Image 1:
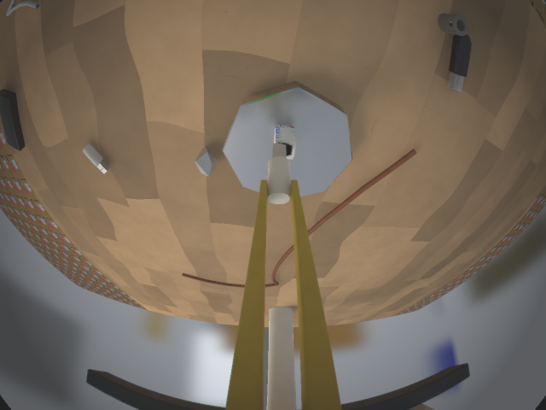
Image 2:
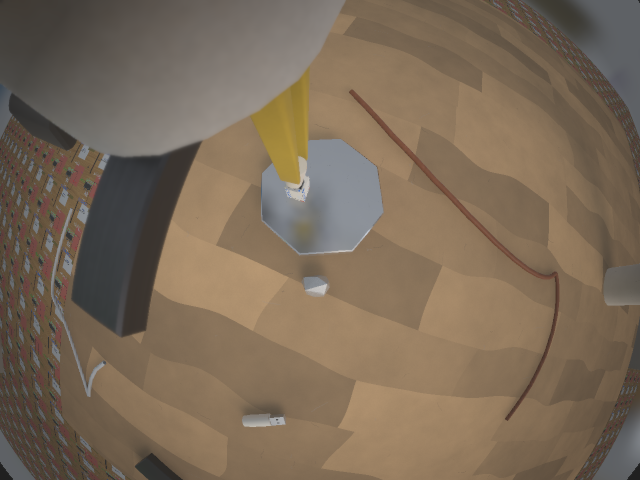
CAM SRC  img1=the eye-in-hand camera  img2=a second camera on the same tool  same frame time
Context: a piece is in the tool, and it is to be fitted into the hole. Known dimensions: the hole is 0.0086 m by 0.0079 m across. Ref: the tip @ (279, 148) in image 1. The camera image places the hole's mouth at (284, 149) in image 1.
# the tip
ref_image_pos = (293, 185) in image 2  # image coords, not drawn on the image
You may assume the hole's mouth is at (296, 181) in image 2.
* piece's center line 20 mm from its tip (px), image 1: (279, 173)
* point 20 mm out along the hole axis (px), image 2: (294, 169)
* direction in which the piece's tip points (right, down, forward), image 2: [-0.17, 0.10, 0.98]
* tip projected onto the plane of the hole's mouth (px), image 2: (293, 185)
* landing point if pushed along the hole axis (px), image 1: (279, 147)
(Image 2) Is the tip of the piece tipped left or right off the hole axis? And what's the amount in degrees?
Hard to tell from this view: probably between 16° left and 17° right. A closer look or another angle would help.
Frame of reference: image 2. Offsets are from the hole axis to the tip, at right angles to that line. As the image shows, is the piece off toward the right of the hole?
No
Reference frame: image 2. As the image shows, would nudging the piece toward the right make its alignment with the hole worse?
No
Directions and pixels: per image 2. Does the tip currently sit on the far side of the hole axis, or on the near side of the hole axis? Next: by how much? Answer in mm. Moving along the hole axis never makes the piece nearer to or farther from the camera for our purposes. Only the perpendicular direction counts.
2.2 mm to the near side
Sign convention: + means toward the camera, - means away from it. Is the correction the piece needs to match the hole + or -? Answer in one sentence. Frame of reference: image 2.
The correction is -.
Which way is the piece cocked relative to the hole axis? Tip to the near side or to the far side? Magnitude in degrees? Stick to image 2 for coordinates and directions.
Can't tell exactly from this view: somewhere between 17° to the near side and 16° to the far side. I'd look again from closer, or from another side.
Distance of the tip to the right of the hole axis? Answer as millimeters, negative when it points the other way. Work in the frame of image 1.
-3.2
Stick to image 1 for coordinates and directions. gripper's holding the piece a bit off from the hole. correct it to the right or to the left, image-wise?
to the right
